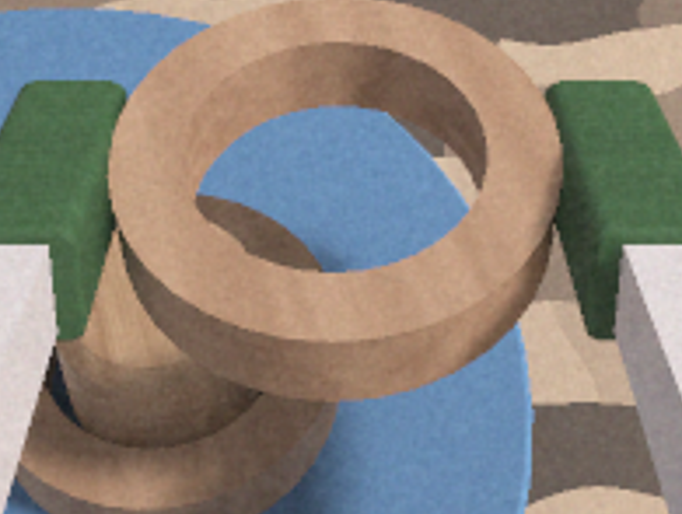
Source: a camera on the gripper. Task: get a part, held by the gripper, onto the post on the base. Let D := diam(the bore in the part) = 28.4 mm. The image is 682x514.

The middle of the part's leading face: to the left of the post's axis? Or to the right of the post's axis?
Right
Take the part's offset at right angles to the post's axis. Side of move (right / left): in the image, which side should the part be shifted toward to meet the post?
Left
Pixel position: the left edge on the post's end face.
(64, 297)
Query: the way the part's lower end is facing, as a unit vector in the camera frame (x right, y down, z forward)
[0.02, 0.73, 0.69]
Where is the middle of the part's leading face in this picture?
(336, 211)
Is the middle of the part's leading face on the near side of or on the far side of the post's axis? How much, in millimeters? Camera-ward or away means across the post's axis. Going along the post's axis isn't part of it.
Near side, 7.4 mm
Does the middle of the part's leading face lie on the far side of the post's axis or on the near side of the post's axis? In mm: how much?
Near side, 7.4 mm
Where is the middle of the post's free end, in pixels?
(153, 288)
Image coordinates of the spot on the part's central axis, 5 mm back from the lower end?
(335, 178)
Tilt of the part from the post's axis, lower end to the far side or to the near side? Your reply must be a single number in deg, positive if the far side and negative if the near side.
-2
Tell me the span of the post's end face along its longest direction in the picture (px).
179 px
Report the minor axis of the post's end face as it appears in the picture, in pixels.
147 px
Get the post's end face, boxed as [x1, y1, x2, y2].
[64, 217, 241, 366]
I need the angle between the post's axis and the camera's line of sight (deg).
34°
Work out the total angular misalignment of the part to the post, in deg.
2°
